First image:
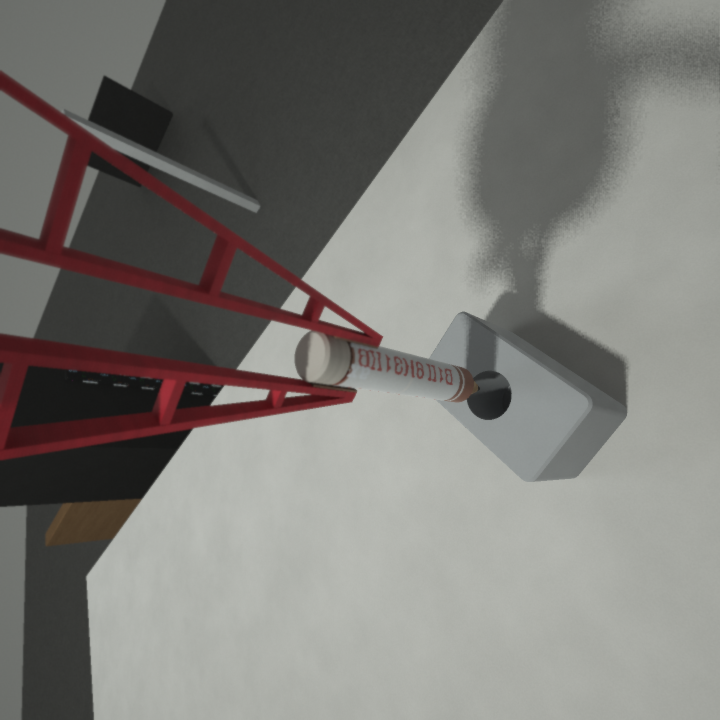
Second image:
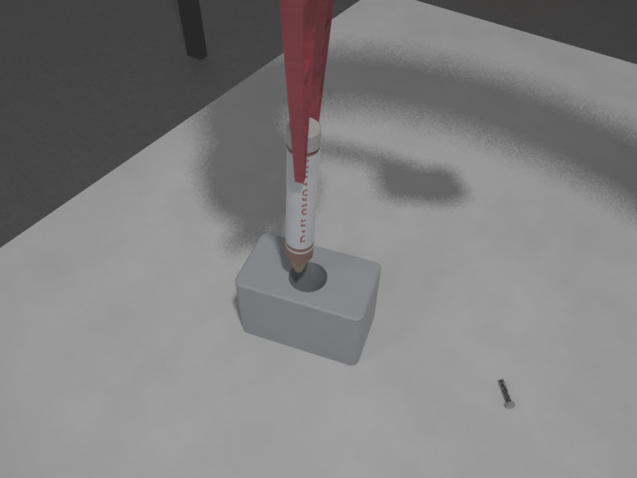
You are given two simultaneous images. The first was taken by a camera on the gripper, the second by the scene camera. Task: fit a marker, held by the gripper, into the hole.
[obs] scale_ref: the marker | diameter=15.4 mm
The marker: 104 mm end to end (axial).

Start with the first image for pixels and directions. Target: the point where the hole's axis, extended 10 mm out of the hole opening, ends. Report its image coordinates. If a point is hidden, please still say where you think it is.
(476, 392)
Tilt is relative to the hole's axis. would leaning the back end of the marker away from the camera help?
yes
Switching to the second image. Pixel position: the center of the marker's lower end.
(298, 274)
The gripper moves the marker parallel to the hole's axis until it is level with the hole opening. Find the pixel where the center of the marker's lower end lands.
(298, 274)
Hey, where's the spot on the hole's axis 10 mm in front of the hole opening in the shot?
(307, 265)
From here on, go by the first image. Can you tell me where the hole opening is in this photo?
(488, 395)
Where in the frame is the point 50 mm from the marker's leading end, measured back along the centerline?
(416, 376)
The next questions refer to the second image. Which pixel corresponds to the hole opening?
(308, 276)
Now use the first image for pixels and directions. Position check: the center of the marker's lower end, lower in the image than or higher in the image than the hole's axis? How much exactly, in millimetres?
higher, 2.0 mm
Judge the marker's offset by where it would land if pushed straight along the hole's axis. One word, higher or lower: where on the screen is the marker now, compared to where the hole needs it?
higher
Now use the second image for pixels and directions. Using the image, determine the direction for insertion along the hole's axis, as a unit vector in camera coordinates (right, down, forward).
[-0.01, 0.67, 0.74]
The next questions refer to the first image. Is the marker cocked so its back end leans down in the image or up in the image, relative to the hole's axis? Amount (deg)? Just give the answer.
0 degrees
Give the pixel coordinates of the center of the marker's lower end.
(478, 388)
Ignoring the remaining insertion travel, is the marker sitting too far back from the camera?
Yes.
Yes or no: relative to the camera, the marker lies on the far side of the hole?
Yes
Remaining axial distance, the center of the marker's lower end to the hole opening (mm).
0.2 mm
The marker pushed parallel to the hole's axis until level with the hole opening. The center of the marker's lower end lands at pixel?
(478, 388)
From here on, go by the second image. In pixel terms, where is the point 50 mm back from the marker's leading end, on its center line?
(300, 213)
